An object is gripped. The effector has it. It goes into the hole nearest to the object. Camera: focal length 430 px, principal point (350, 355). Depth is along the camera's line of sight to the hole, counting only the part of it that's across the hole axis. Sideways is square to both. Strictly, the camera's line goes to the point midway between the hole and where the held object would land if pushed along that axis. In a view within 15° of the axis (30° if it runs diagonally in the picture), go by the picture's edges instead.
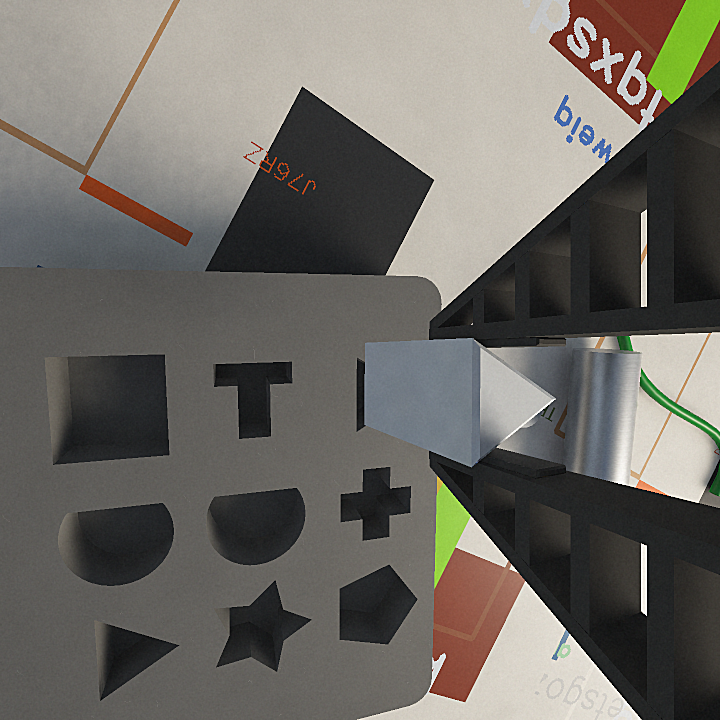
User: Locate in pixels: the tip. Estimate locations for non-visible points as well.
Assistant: (384, 383)

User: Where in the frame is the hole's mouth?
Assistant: (377, 393)

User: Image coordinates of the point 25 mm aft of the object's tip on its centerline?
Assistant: (429, 390)

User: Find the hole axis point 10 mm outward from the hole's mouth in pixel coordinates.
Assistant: (386, 399)

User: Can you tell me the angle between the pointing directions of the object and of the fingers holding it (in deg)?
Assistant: 5

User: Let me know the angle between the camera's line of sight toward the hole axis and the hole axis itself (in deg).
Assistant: 22

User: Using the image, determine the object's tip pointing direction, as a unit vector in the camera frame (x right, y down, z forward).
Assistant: [-0.37, -0.01, 0.93]

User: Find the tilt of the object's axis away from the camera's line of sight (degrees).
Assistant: 27

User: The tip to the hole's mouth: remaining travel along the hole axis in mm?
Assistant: 35.7 mm

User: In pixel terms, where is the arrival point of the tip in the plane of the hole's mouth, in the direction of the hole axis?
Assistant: (352, 366)

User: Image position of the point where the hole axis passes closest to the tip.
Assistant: (415, 416)

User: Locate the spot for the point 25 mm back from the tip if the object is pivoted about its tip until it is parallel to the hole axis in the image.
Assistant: (419, 400)

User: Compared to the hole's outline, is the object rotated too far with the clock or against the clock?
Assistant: with

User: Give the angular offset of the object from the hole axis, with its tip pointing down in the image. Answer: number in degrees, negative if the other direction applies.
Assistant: +8

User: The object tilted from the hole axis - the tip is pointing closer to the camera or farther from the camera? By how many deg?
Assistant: 3 degrees closer

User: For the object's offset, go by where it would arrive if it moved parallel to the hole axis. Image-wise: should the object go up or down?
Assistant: Down

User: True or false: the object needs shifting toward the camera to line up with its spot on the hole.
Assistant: False

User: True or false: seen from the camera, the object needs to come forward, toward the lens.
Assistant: False
